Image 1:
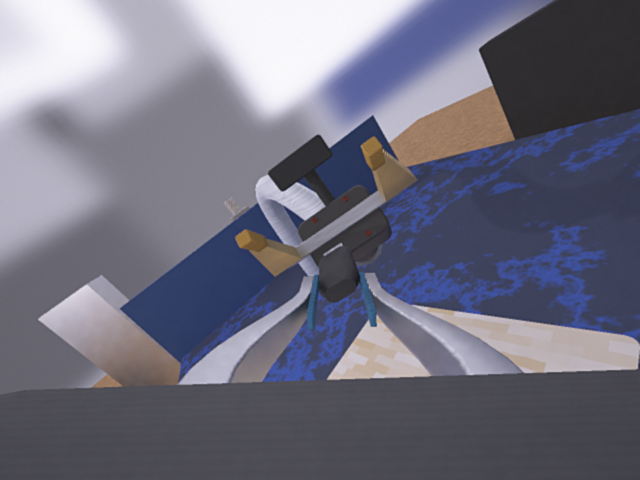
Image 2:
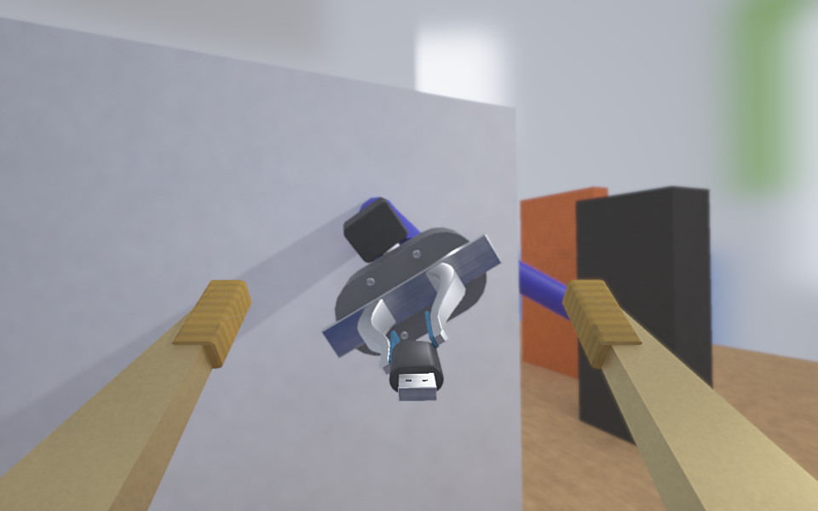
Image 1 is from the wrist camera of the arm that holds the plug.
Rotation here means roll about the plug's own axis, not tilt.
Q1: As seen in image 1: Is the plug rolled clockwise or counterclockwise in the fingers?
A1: counterclockwise

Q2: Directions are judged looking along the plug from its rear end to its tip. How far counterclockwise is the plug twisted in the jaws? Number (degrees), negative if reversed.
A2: 30

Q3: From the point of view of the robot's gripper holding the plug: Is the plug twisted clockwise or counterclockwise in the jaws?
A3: counterclockwise
